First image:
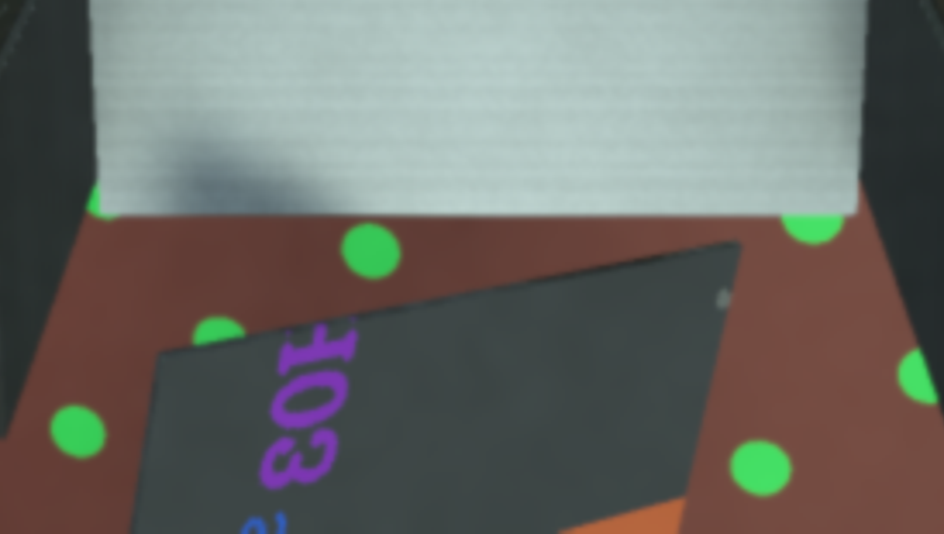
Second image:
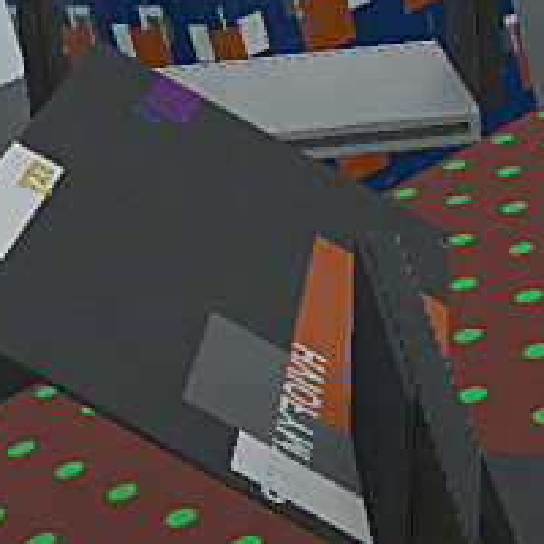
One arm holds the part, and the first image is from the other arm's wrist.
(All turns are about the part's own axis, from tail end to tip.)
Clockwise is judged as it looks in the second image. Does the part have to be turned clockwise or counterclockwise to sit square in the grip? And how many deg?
28° counterclockwise
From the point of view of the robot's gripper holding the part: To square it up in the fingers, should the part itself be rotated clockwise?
no
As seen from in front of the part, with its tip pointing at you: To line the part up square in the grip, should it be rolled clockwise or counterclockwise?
clockwise
